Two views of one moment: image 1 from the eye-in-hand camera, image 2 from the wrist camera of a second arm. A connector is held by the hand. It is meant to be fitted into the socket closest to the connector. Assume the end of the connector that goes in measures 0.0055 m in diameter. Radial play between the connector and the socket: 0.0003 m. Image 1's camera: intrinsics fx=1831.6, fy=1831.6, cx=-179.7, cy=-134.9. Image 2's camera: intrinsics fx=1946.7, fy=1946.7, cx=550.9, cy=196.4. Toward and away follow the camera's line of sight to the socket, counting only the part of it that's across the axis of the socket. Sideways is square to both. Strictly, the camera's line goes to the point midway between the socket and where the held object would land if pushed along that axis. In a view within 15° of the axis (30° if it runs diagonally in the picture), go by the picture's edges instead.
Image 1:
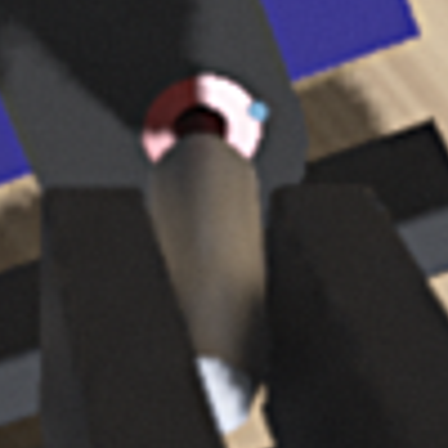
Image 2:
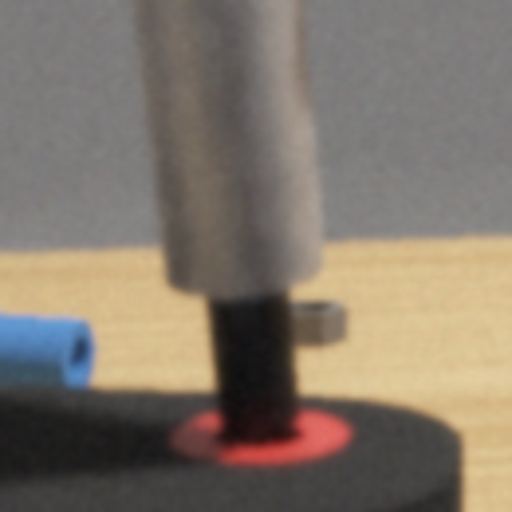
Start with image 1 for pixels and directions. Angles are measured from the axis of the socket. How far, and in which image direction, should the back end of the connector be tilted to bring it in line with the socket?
7° to the right
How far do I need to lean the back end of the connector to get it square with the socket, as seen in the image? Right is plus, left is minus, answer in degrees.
7°
